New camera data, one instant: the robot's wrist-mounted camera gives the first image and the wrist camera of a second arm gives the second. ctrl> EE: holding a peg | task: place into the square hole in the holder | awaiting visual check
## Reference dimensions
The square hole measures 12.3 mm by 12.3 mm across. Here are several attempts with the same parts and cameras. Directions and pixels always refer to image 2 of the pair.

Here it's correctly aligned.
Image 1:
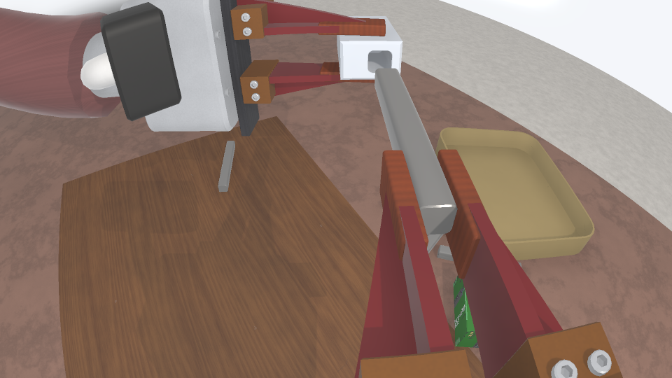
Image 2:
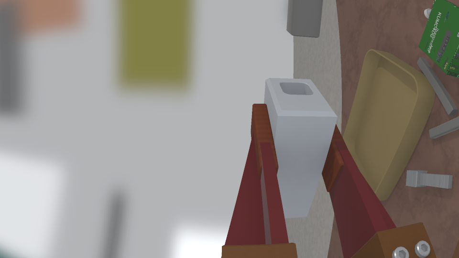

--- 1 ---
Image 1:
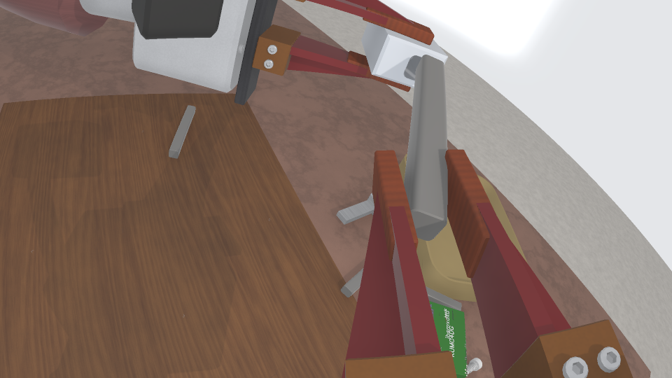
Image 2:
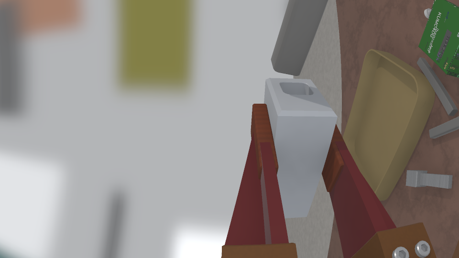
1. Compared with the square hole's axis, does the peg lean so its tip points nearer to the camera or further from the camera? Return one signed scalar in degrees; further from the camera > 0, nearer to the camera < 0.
9
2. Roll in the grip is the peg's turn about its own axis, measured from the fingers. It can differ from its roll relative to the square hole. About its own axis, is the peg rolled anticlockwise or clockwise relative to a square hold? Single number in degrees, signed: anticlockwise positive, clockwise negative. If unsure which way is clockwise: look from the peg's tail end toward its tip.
-17
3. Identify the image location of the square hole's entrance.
(296, 87)
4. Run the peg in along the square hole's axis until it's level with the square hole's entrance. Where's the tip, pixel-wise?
(283, 86)
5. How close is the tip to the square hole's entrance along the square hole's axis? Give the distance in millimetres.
8.1 mm

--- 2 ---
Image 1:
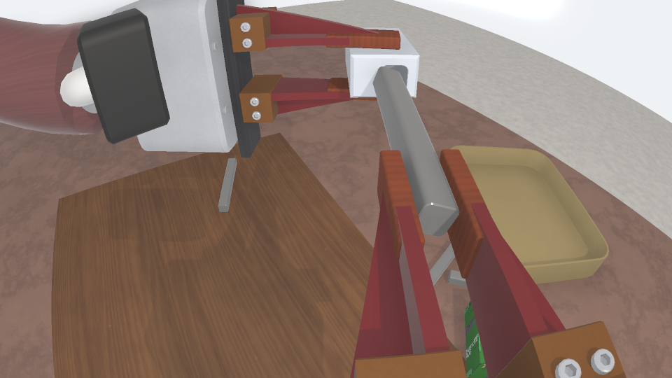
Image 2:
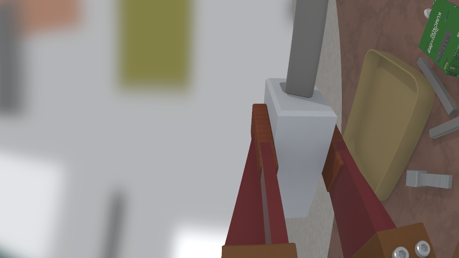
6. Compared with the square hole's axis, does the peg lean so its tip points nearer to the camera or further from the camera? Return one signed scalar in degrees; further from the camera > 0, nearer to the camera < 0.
-1
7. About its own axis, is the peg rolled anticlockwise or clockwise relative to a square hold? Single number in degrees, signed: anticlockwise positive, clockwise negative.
-19
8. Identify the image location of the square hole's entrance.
(296, 87)
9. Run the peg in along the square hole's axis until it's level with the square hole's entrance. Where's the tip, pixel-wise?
(299, 91)
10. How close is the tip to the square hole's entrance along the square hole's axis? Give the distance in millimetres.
0.4 mm
